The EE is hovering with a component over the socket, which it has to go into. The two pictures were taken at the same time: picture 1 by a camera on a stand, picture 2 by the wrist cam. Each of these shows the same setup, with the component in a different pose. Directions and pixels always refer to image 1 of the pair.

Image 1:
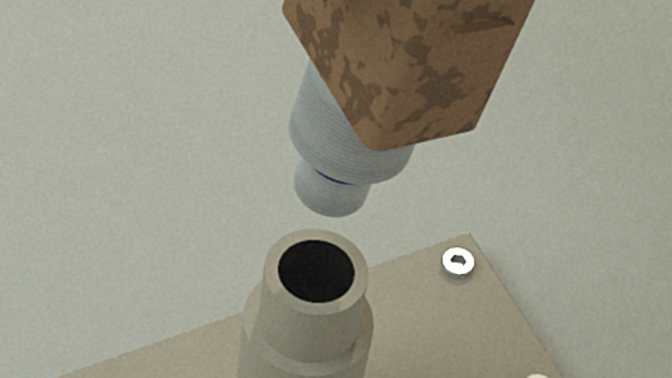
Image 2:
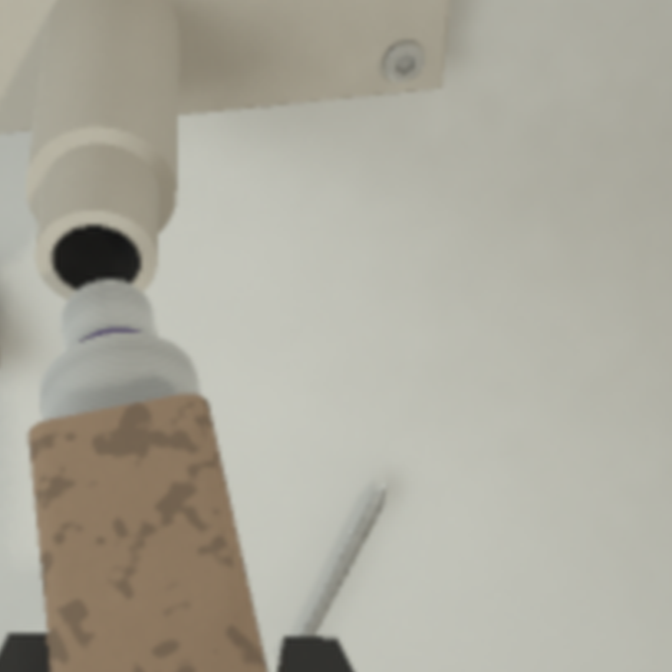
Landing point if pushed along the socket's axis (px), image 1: (320, 246)
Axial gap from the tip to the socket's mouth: 12 mm

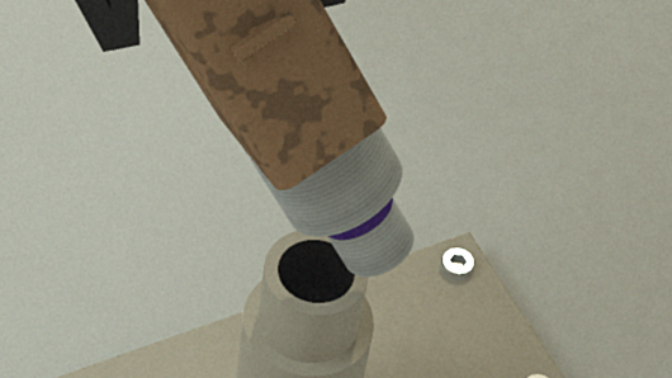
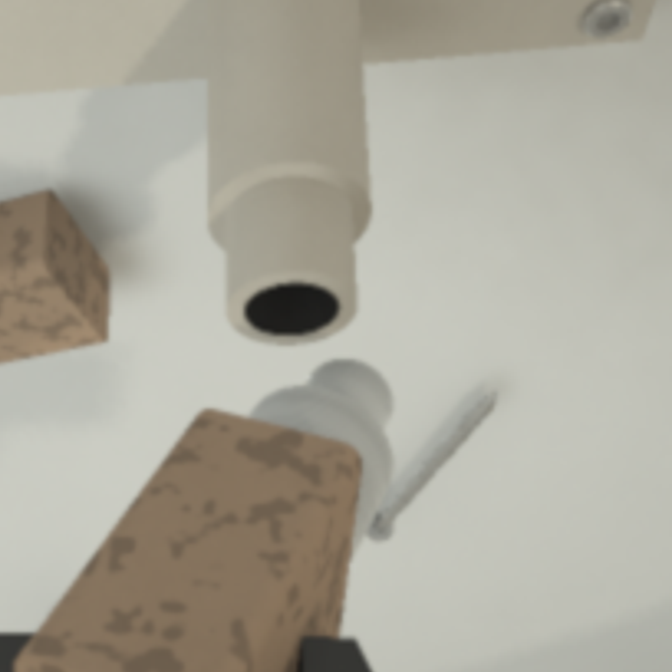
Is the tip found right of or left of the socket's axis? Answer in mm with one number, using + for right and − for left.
8
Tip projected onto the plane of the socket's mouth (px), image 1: (373, 285)
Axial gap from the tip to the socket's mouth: 8 mm

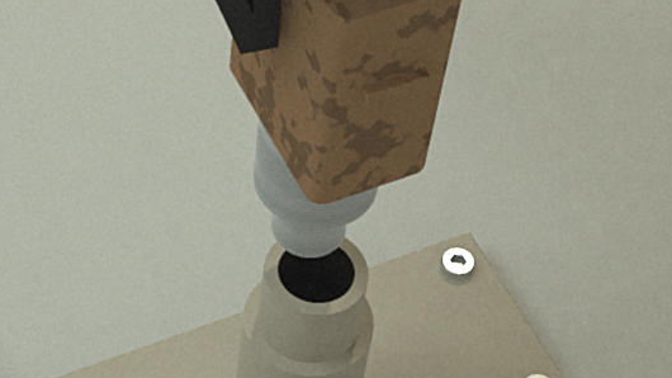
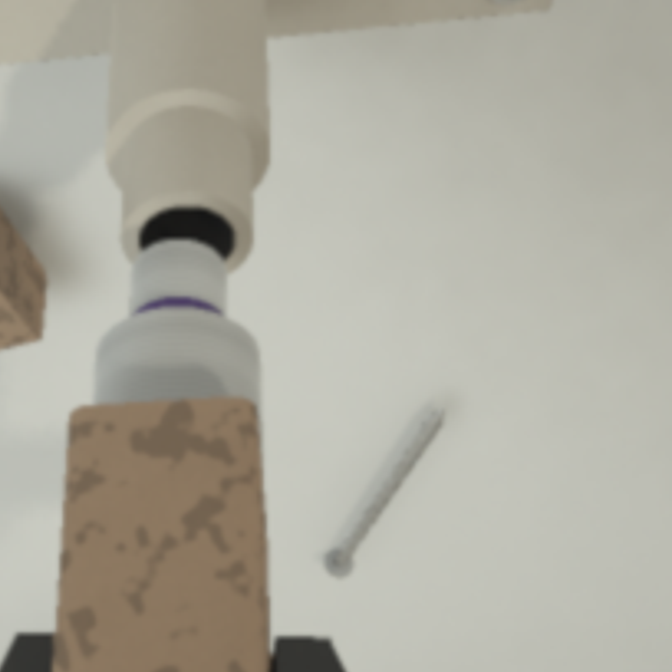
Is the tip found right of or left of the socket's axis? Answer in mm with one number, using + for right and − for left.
-2
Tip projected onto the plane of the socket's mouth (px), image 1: (304, 257)
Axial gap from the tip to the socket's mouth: 6 mm

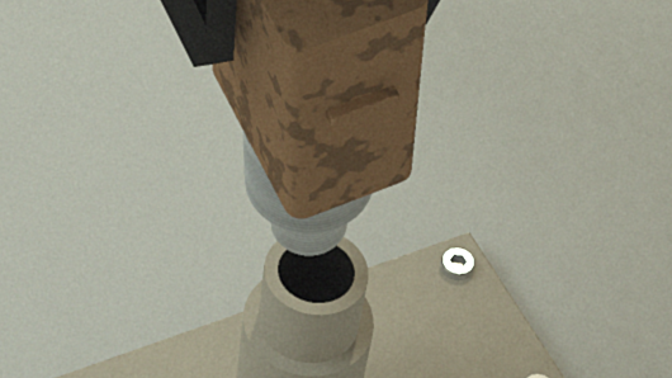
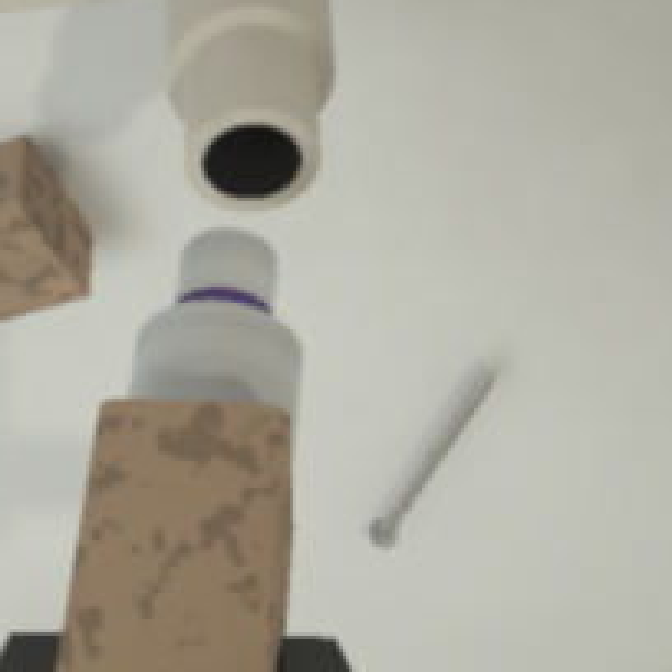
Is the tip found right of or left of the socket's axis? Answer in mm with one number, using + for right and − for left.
-2
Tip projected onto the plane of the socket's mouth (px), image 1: (300, 278)
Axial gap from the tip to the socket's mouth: 12 mm
